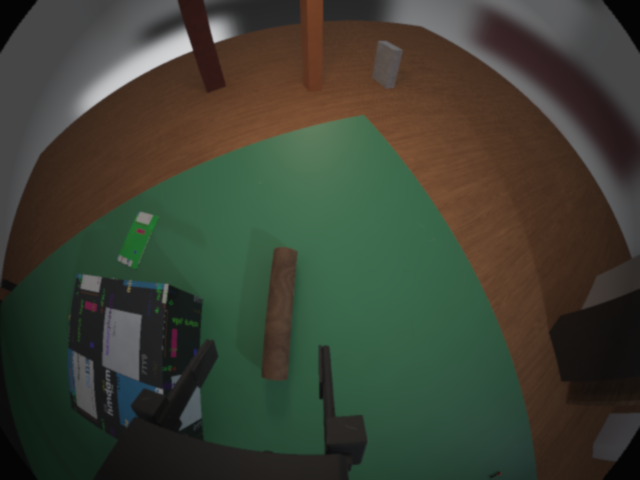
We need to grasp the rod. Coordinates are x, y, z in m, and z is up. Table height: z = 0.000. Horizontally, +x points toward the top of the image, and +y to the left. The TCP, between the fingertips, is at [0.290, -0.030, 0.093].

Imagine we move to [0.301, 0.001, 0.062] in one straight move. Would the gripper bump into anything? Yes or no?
No

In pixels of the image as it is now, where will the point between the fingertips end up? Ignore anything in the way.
[237, 334]

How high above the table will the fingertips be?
0.062 m
